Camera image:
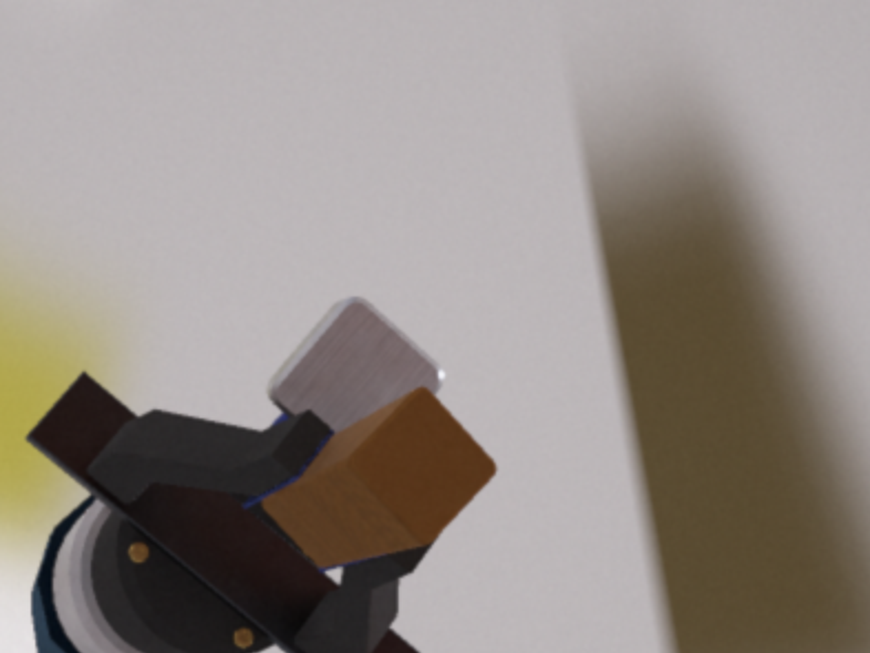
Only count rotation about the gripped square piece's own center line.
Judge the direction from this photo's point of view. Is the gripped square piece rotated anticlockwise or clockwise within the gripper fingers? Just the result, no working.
Clockwise
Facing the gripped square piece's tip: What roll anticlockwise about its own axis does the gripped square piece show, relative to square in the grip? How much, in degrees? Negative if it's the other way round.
-7
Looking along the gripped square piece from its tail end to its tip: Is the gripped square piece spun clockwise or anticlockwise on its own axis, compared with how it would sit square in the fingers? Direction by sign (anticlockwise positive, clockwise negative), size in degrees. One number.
7
